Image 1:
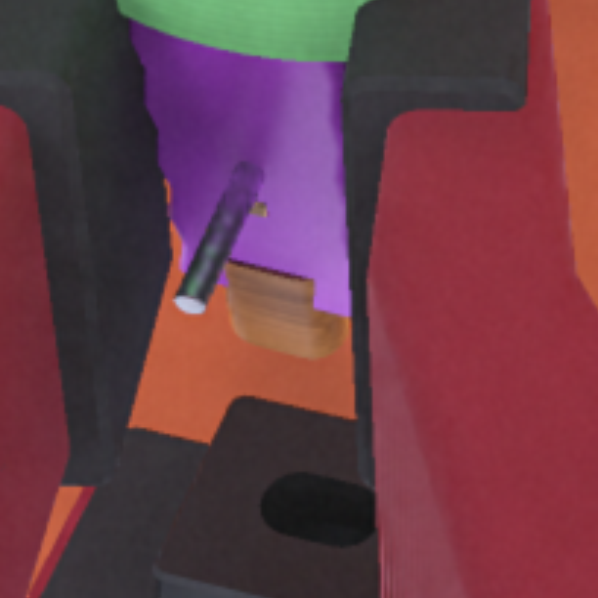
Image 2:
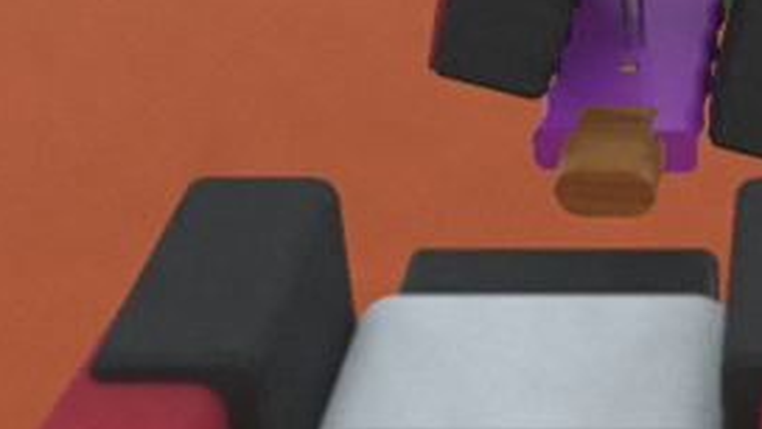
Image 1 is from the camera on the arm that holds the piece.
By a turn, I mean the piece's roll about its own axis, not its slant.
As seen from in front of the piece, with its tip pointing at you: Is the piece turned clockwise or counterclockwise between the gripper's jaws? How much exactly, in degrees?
15 deg counterclockwise

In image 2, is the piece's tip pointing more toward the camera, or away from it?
Toward
